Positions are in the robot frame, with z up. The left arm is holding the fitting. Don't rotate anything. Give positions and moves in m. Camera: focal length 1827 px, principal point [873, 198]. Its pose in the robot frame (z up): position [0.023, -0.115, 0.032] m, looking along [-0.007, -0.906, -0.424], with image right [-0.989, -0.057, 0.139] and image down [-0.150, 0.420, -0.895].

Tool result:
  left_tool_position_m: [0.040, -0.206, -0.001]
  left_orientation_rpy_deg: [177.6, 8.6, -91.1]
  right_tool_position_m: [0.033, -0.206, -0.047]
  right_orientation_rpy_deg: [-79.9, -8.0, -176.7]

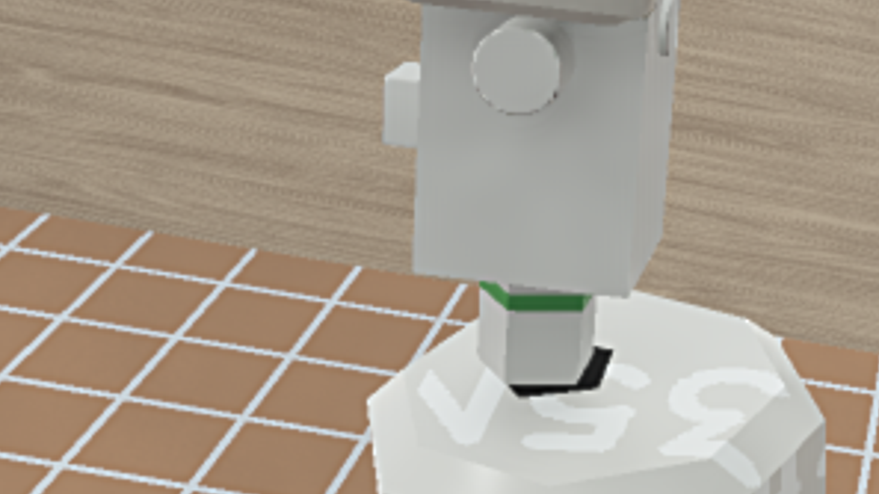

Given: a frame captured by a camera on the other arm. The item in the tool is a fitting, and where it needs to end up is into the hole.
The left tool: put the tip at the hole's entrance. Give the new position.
[0.040, -0.209, -0.003]
